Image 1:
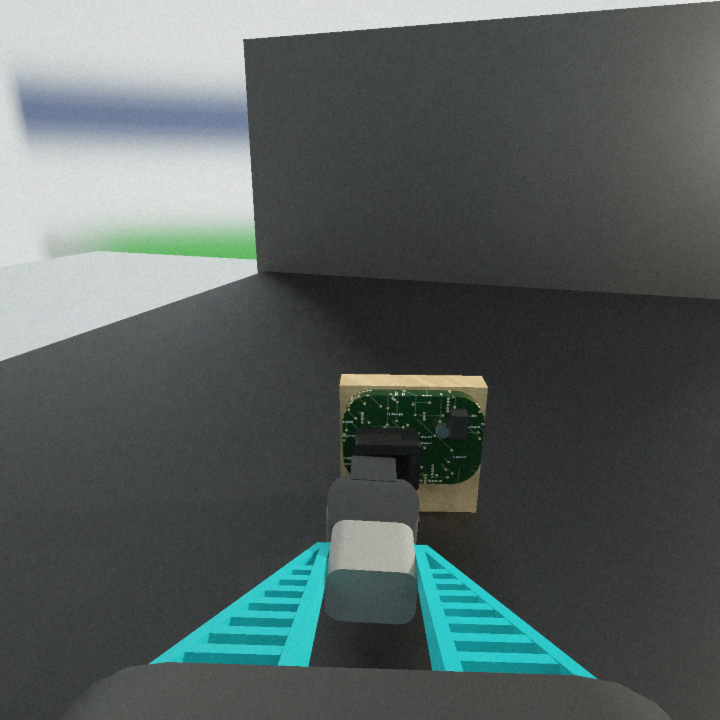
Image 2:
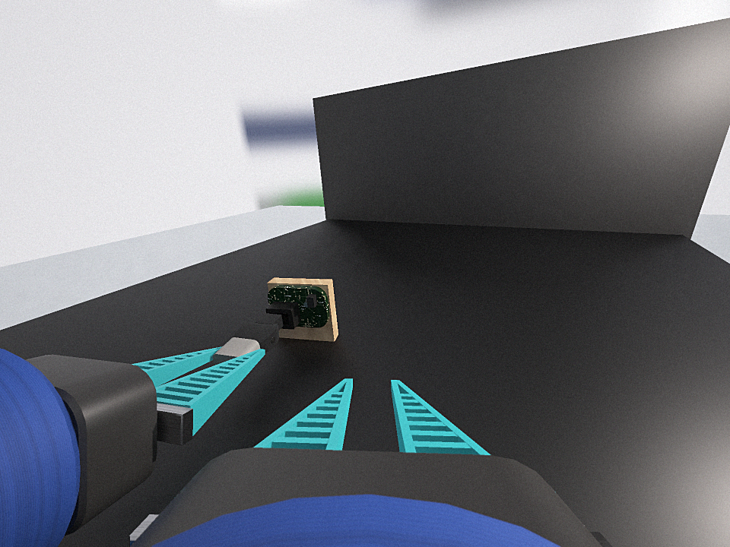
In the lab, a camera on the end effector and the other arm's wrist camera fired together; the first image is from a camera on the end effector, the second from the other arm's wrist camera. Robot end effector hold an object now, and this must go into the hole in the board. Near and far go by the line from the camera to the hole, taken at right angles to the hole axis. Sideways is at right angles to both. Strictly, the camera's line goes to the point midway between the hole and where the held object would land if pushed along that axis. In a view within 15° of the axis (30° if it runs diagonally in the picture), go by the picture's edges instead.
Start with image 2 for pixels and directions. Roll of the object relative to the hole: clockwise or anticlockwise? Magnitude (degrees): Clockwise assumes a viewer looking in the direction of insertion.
clockwise, 2°
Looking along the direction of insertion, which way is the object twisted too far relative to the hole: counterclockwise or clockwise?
clockwise
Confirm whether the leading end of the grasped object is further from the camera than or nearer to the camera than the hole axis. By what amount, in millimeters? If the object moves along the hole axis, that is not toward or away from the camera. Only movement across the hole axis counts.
further, 4 mm
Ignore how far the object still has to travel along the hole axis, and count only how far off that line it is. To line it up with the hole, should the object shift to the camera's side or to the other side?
the camera's side
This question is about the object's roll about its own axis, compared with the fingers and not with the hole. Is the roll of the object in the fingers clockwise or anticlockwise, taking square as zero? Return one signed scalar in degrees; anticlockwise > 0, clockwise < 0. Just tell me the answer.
-2
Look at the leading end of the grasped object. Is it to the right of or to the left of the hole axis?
left
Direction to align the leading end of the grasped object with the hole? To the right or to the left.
right
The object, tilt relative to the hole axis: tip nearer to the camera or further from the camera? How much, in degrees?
nearer, 1°
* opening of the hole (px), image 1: (387, 468)
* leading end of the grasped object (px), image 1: (372, 468)
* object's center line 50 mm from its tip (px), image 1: (371, 560)
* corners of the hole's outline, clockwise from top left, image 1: (365, 454), (409, 455), (408, 481), (365, 480)
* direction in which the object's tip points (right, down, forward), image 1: [0.03, -0.35, 0.94]
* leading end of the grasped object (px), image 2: (274, 319)
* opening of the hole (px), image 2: (280, 319)
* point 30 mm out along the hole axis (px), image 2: (262, 337)
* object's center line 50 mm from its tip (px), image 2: (241, 353)
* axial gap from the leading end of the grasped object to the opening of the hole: 0 mm
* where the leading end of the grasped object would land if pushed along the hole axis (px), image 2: (274, 318)
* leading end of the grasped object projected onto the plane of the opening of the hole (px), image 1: (372, 468)
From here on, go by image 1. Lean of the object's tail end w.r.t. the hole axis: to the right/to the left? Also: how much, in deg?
0°
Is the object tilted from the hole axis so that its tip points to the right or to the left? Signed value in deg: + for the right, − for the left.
0
